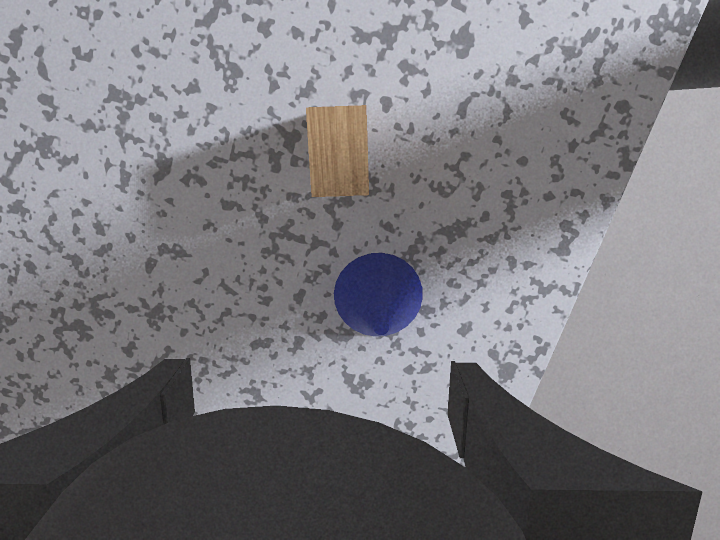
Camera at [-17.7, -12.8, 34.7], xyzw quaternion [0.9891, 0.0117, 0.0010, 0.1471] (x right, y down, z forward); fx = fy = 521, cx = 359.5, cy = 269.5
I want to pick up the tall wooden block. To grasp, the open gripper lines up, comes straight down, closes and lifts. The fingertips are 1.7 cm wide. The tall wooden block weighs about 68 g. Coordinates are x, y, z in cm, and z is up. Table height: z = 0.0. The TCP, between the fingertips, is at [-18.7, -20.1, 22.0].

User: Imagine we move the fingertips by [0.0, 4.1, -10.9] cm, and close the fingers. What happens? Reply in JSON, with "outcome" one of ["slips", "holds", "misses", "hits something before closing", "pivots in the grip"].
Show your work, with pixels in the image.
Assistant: Open fingertips: [261, 183] and [416, 185]
Their height above the table: 11.0 cm
Way in: clear.
The fingers overlap it by 0.6 cm from their tips.
Width at the pads: 2.5 cm
Once gripped, the pads press on it head-on.
Weight: about 68 g
Center of mass: [342, 144], 1.4 cm horizontally from the middle of where it's gripped
The pads can hold that.
Answer: {"outcome": "holds"}
